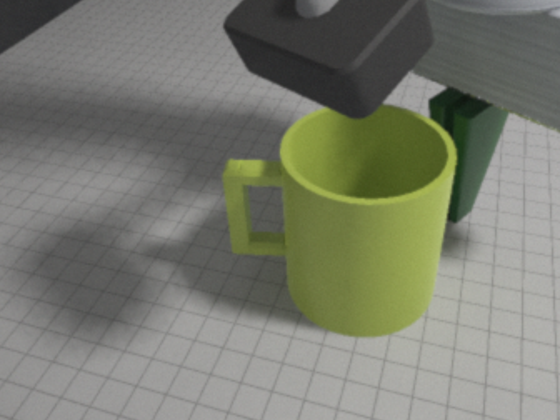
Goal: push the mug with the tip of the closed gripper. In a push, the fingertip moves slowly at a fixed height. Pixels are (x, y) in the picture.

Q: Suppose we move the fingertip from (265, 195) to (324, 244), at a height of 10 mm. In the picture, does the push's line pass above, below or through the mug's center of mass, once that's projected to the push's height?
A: Through it

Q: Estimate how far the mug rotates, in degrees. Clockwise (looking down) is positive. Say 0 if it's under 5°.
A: 0
